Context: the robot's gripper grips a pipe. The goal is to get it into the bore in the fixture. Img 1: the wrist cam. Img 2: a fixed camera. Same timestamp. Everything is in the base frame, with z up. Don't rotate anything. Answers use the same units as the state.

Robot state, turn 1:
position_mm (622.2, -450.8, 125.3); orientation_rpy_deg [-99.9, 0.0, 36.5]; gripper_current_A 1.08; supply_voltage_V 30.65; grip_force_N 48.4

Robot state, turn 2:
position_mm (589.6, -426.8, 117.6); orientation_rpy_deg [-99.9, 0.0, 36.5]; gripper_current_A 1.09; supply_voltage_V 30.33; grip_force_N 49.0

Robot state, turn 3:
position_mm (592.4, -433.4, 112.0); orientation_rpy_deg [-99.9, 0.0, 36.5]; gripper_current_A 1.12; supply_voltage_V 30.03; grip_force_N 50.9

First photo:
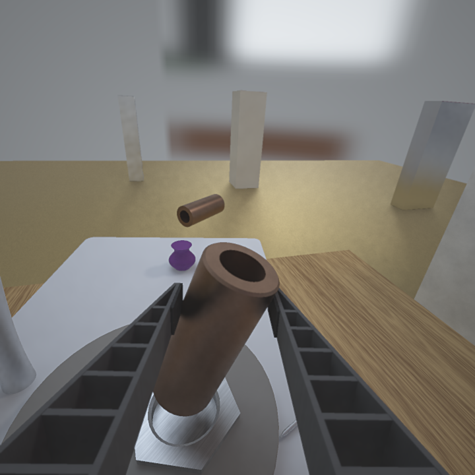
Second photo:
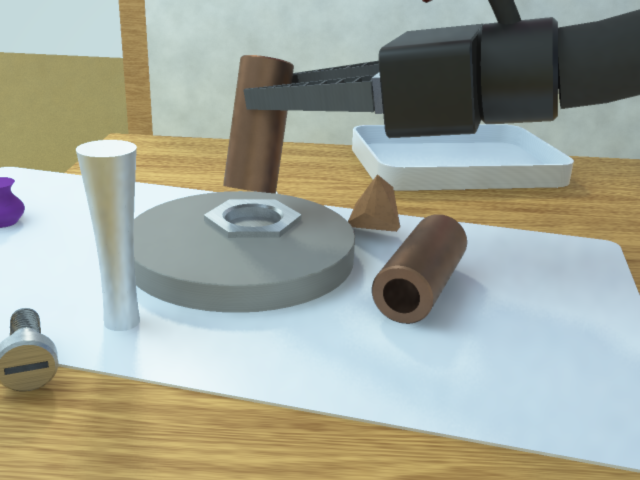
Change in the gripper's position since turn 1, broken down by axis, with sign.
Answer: (-29.8, 17.4, -13.3)
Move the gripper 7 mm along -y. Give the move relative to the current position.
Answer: (0.0, -7.0, 0.0)
